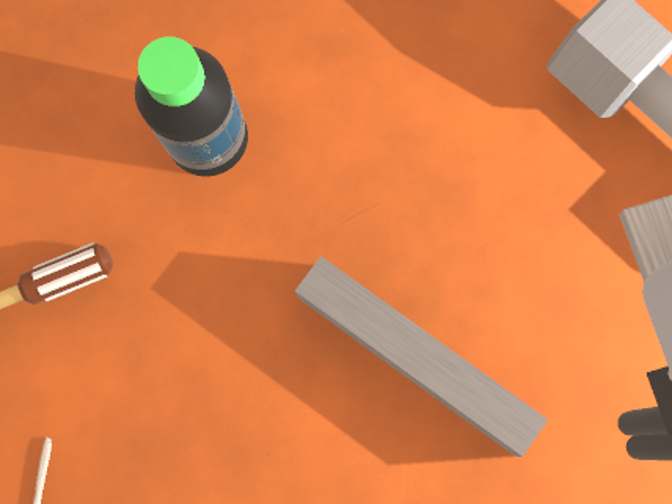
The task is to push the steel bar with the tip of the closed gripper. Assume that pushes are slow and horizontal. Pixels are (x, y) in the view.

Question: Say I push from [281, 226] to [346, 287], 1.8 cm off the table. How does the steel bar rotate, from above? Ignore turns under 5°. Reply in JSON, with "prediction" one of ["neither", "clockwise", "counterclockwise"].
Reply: {"prediction": "neither"}
